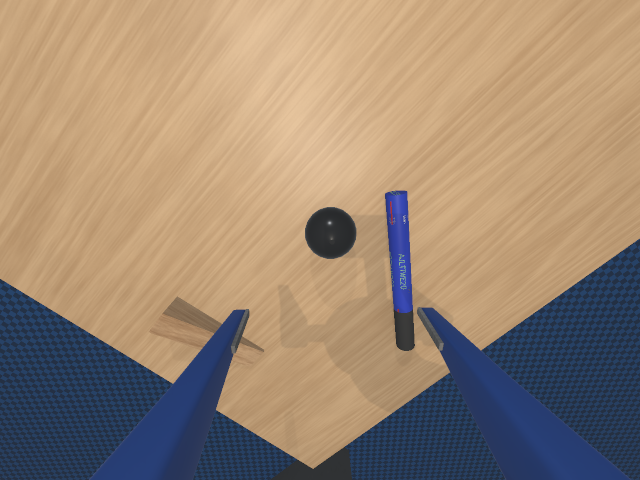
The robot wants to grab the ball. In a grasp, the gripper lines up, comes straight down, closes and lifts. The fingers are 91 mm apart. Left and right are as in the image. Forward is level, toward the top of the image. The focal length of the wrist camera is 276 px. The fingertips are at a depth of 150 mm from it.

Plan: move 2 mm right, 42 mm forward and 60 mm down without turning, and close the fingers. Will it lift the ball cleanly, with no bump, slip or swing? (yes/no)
no

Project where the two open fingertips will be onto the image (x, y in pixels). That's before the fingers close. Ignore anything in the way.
[266, 209] and [397, 209]

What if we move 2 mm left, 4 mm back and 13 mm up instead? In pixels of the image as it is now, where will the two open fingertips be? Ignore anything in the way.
[240, 333] and [421, 331]

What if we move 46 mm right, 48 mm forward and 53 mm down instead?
[330, 203] and [465, 202]
